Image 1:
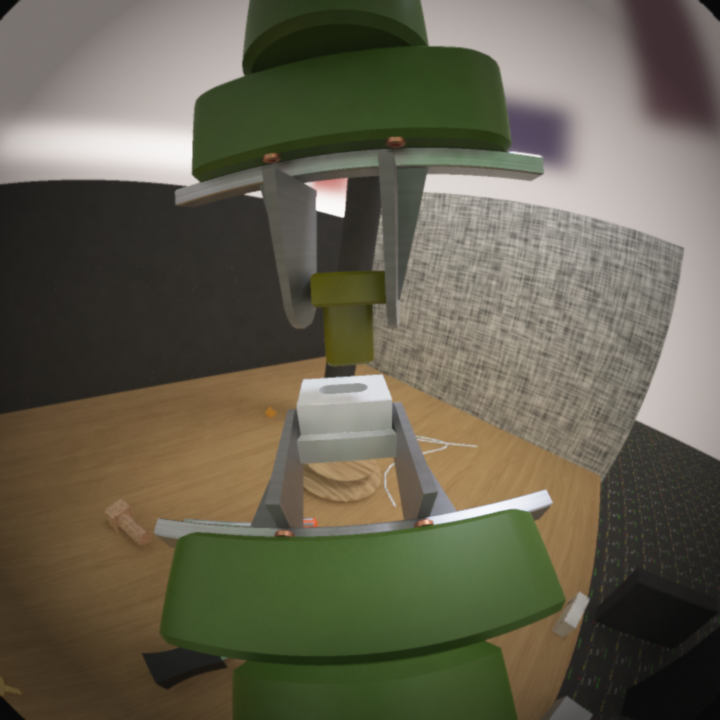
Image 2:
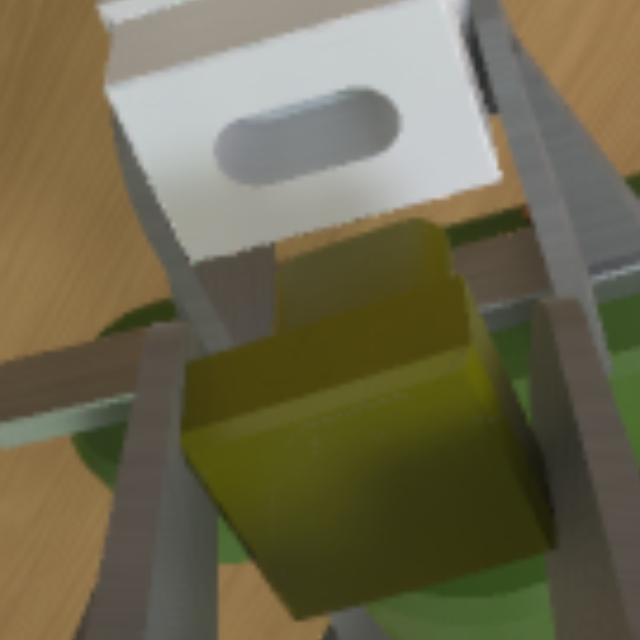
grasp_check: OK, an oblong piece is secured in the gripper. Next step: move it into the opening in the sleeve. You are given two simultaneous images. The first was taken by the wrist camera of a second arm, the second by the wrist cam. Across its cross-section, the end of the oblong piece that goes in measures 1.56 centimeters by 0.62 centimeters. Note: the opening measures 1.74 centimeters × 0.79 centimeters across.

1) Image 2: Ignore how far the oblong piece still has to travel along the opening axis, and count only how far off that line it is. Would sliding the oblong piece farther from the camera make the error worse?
Yes
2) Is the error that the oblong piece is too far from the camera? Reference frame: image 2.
Yes
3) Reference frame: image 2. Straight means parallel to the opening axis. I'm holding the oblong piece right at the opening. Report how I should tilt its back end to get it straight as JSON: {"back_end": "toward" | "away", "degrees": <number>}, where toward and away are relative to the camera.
{"back_end": "away", "degrees": 3}
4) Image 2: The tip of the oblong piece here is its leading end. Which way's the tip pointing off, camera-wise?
Away from the camera.
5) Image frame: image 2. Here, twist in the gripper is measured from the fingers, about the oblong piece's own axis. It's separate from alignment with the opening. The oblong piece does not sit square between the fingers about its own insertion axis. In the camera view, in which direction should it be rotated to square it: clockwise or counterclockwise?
Clockwise
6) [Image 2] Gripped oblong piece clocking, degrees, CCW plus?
+18°
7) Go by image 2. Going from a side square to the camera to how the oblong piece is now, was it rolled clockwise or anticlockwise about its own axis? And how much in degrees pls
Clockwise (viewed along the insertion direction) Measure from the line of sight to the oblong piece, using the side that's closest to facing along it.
Anticlockwise, 19 degrees
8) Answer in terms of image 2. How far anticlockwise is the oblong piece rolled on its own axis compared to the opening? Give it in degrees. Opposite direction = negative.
4
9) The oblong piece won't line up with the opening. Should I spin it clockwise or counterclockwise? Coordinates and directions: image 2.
Spin it 4° clockwise.
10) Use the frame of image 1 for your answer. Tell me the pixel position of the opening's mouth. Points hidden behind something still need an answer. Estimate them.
(343, 388)
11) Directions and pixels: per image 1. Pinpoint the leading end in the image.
(350, 363)
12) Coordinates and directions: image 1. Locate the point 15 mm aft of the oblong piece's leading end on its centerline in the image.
(348, 317)
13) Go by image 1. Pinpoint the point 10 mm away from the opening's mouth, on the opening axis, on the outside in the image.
(341, 361)
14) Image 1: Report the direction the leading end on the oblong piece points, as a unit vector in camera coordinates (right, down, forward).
[0.04, 0.96, 0.28]
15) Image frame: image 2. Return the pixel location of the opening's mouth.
(306, 138)
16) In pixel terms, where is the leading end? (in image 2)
(361, 257)
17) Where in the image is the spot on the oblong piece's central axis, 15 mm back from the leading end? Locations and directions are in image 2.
(368, 374)
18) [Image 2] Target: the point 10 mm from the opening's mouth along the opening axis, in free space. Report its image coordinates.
(308, 206)
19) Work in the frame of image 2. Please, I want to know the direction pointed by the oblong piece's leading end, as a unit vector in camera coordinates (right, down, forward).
[-0.04, -0.50, 0.87]
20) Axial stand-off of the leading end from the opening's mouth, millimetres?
11.3 mm
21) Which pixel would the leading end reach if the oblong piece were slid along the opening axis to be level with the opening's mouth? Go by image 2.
(356, 178)
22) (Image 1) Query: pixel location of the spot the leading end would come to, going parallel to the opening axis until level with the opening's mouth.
(352, 394)
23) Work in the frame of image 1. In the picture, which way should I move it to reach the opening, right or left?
left
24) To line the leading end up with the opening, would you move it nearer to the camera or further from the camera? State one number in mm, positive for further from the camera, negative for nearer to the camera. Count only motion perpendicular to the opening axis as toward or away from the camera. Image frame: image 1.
5.8
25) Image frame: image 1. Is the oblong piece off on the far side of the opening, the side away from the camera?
No
